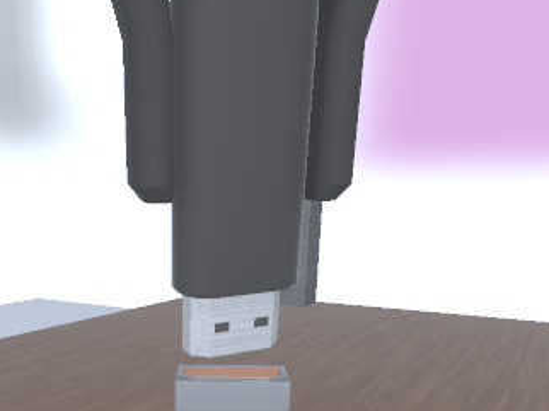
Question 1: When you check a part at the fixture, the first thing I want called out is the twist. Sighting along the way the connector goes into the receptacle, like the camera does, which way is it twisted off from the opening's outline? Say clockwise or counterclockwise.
counterclockwise
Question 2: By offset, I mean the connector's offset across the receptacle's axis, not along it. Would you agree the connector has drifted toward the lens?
Yes
